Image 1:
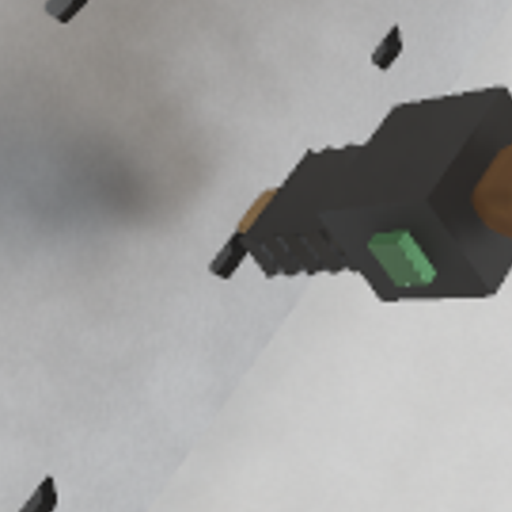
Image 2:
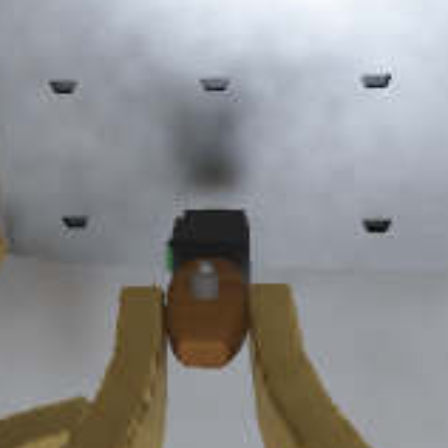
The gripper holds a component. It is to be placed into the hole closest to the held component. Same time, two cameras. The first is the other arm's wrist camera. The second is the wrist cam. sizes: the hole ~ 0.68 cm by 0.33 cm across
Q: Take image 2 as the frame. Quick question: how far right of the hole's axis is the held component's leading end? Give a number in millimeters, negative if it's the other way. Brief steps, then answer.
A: Tip at [215, 213], hole at [221, 223]
Gap along the axis ≈ 8.6 mm
Pushed straight in, it lands at [216, 196]
Its miss has a component of 6.1 px left
Scale that way ≈ 4.15 px/mm
Offset = 6.1 / 4.15 = 1.5 mm
Final answer: -1.5

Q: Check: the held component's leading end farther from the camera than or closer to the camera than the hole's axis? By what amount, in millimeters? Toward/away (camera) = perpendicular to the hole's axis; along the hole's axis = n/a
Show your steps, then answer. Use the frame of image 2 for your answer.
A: Image 2: tip at [215, 213], hole at [221, 223]
Image 1: tip at [254, 217], hole at [230, 256]
Let g be the gap along the axis, d the offset away from image 2's camera, and s the offset to the right in image 2
s ≈ -1.5 mm
In image 2 it looks -2.2 mm out along the axis: 0.47 g + 0.88 d + 0.01 s = -2.2
In image 1 it looks 2.2 mm out along the axis: 0.72 g + 0.46 d + 0.52 s = 2.2
Solving: g = 8.7 mm, d = -7.1 mm
Final answer: Closer, 7.1 mm

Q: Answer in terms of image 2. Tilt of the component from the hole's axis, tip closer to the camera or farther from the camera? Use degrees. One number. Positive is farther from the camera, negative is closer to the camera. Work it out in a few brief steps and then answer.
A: Tip at [215, 213]
50 mm back along its center line: [207, 308]
If it were straight, that would be at [206, 347]
The difference has a component of 37.4 px closer to the camera
At about 5.05 px/mm, that's 37.4 / 5.05 = 7.4 mm
Its rear end leans asin(7.4 / 50) = 9° that way, so its tip points farther from the camera
Final answer: 9
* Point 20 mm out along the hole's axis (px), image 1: [372, 268]
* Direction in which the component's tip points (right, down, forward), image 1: [-0.56, 0.12, 0.82]
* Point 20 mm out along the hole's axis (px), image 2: [219, 267]
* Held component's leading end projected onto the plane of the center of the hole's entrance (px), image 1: [196, 214]

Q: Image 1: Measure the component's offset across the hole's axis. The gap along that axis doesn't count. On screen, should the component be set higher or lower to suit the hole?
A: lower

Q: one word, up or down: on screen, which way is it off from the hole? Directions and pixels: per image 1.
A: up
